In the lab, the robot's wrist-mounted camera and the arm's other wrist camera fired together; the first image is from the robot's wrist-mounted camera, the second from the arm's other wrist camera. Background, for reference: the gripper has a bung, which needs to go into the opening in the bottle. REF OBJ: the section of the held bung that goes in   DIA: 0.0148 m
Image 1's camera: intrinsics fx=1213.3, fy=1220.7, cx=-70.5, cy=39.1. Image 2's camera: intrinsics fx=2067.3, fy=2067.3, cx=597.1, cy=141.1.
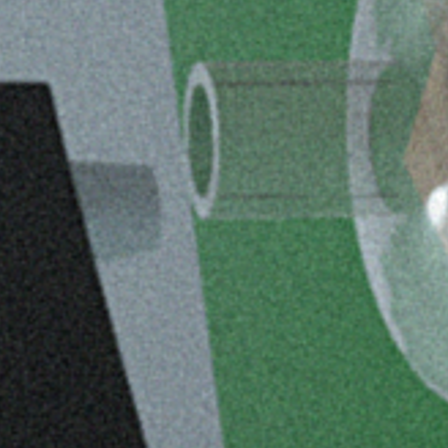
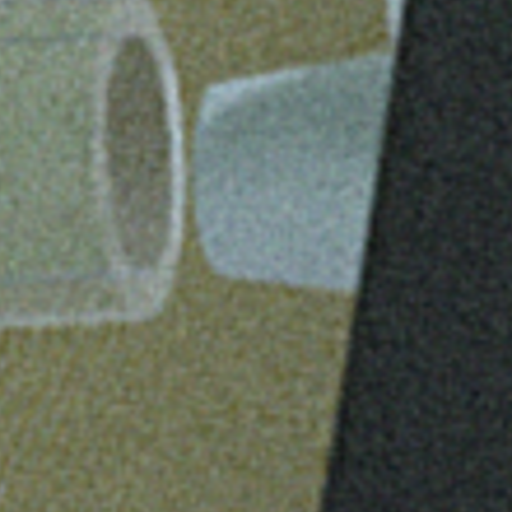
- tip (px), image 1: [151, 207]
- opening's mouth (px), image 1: [200, 140]
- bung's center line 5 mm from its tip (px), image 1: [114, 210]
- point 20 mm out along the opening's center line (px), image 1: [52, 141]
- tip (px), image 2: [221, 179]
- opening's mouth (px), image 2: [141, 154]
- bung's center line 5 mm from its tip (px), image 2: [305, 177]
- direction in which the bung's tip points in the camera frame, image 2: [-0.99, 0.03, 0.10]
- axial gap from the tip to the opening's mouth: 7 mm
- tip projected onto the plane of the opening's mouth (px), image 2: [101, 185]
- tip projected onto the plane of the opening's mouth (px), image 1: [205, 207]

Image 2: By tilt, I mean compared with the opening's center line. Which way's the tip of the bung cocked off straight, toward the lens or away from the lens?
Away

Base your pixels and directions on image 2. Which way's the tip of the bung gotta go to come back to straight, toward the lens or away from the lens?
Toward

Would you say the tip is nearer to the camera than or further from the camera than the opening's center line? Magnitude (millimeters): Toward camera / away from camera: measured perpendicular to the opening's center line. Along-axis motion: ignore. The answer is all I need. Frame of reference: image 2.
nearer, 9 mm

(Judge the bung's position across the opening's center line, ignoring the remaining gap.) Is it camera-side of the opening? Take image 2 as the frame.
Yes.
